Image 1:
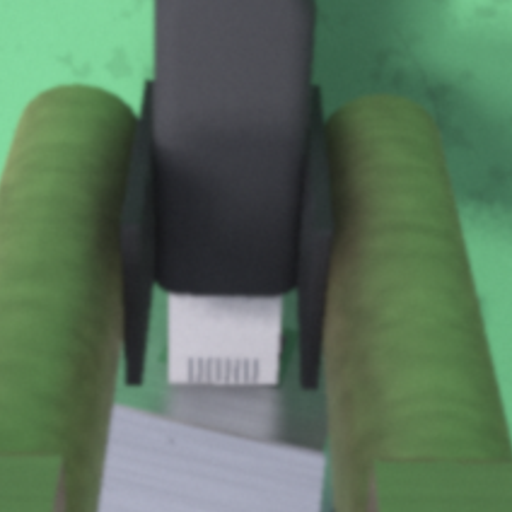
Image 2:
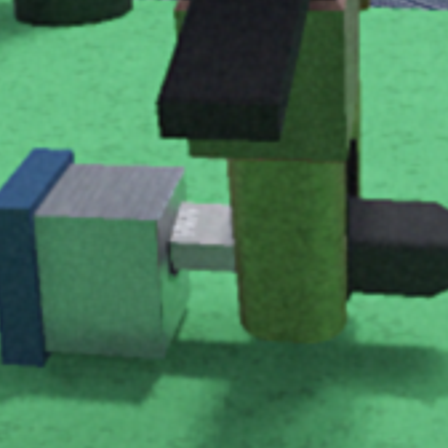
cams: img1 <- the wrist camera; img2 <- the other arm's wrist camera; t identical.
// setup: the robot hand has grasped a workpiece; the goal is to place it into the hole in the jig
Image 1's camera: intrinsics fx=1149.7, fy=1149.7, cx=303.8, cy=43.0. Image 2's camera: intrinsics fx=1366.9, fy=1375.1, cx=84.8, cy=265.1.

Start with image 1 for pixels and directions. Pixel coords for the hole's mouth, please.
[229, 346]
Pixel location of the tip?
[223, 362]
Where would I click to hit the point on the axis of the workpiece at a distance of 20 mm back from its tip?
[228, 219]
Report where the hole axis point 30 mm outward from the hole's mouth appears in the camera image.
[238, 127]
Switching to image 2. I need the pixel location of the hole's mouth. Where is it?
[175, 249]
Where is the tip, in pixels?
[176, 235]
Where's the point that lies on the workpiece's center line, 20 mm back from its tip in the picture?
[283, 241]
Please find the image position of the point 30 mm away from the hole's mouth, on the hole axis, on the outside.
[336, 256]
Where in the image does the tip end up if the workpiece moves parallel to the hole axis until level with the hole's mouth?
[174, 235]
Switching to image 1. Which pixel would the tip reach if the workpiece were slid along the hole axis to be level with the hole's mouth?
[223, 364]
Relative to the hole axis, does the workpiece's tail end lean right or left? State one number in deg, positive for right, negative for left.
0
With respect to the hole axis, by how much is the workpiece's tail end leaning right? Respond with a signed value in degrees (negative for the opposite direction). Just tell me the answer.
0
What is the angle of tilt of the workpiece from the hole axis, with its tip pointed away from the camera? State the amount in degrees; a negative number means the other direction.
-1
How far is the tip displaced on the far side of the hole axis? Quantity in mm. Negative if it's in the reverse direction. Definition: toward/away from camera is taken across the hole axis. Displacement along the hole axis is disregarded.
-2.8
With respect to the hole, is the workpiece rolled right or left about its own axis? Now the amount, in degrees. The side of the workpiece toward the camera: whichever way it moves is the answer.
15° right
